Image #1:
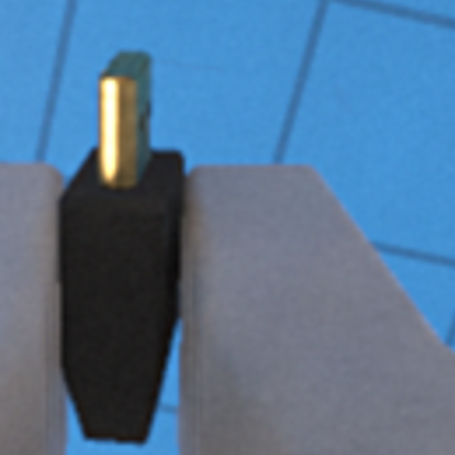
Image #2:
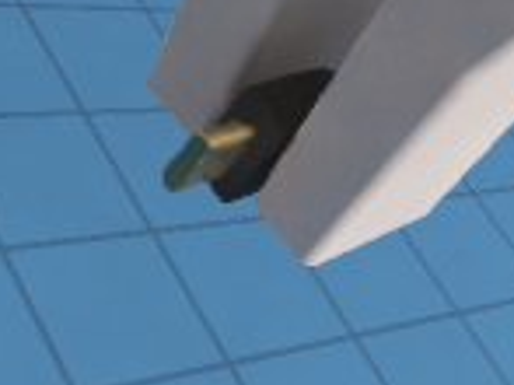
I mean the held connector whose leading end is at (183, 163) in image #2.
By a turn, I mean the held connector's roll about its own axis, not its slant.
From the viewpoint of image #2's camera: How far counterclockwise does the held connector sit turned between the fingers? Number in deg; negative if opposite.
-9.1
